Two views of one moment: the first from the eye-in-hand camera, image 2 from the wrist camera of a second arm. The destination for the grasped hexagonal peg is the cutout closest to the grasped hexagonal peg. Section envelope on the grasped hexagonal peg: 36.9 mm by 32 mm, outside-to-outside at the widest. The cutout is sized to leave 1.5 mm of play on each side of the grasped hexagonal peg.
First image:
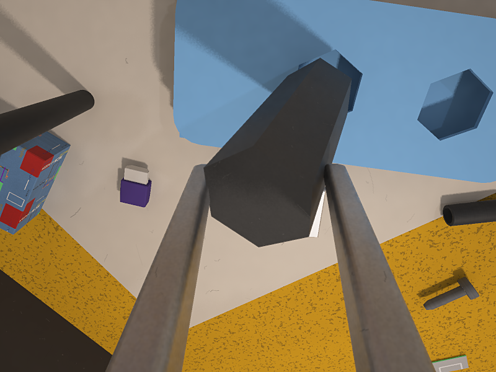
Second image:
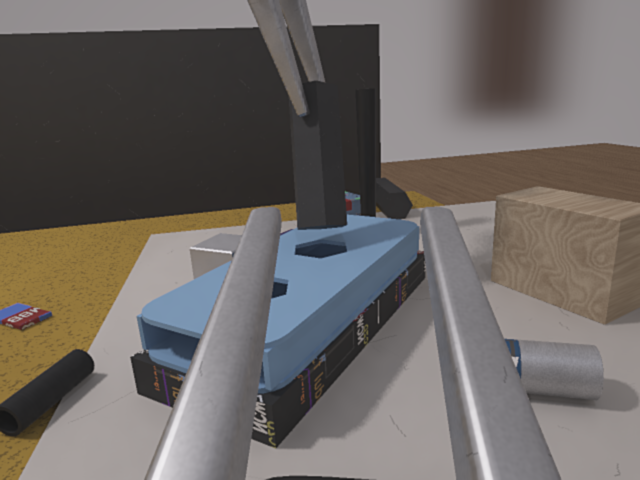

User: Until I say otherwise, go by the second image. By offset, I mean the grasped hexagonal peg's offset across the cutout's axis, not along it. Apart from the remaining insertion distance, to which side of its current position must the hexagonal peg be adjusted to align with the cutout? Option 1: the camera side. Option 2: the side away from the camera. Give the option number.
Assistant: 1
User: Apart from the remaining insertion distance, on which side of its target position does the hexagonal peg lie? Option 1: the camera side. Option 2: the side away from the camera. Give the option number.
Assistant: 2
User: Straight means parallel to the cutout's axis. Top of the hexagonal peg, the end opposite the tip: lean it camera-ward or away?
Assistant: Camera-ward
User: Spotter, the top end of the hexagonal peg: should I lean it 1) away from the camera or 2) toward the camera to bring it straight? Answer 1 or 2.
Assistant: 2
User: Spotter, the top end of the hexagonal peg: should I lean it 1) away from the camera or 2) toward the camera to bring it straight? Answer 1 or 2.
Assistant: 2
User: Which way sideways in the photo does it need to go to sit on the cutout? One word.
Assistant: left
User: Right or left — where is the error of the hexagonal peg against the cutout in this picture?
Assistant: Right
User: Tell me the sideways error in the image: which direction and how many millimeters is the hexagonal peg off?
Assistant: Right, 1.6 mm
